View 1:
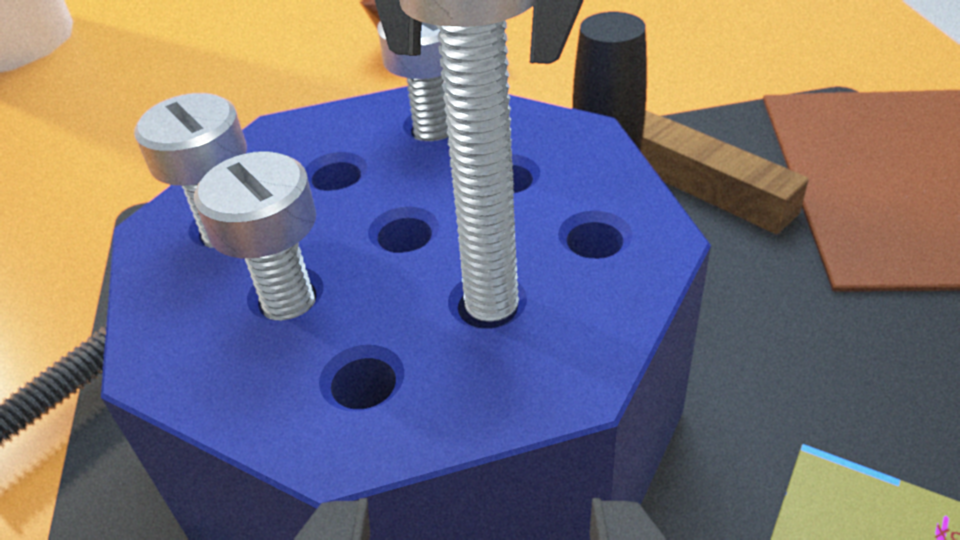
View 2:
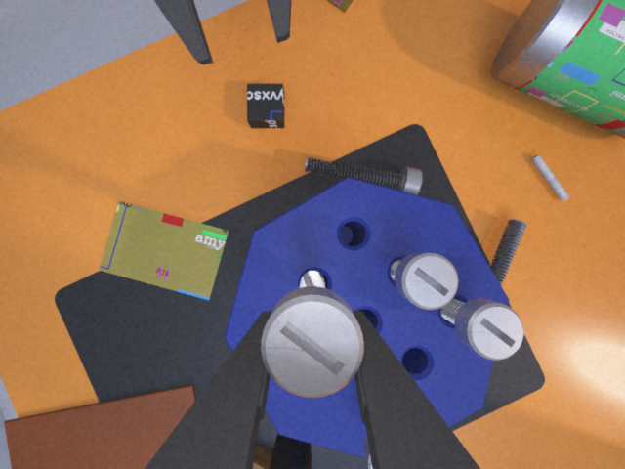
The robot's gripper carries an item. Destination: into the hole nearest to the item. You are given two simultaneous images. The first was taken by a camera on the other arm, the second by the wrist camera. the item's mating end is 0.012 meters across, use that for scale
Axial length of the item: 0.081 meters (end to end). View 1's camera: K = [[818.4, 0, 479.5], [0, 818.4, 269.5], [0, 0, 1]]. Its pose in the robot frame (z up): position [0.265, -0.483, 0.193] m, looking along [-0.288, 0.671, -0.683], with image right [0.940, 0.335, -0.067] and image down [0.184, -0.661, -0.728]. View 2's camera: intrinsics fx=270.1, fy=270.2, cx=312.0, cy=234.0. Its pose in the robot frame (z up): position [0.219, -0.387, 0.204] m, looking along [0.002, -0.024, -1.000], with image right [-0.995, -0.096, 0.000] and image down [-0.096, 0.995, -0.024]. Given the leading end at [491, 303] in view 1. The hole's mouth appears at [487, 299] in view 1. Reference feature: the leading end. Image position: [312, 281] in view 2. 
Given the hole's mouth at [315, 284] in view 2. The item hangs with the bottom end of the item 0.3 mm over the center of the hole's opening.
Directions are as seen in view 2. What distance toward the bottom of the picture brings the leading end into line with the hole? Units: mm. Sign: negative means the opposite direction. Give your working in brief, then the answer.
Leading end at [312, 281], hole at [315, 284]
Gap along the axis ≈ 0.3 mm
Pushed straight in, it lands at [312, 281]
Its miss has a component of 2.5 px toward the top of the picture
Scale that way ≈ 1.95 px/mm
Offset = 2.5 / 1.95 = 1.3 mm
Answer: 1.3

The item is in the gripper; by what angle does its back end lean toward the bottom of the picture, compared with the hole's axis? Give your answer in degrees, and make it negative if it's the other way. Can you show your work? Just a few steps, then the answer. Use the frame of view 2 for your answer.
Leading end at [312, 281]
50 mm back along its center line: [312, 308]
If it were straight, that would be at [312, 304]
The difference has a component of 4.3 px toward the bottom of the picture
At about 3.05 px/mm, that's 4.3 / 3.05 = 1.4 mm
Its back end leans asin(1.4 / 50) = 2° that way, so its leading end points toward the top of the picture
Answer: 2

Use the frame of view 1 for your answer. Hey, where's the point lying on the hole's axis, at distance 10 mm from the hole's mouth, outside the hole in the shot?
[484, 266]

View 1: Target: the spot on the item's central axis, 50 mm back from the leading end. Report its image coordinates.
[477, 103]

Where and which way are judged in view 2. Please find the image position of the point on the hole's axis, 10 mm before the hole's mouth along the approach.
[315, 287]

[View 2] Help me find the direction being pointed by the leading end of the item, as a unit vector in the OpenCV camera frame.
[0.00, 0.00, 1.00]

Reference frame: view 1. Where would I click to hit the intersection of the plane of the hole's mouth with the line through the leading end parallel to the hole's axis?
[491, 304]

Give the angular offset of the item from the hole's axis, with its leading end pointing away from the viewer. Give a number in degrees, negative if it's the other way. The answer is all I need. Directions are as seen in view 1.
-2

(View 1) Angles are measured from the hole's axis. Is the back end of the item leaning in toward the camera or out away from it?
away
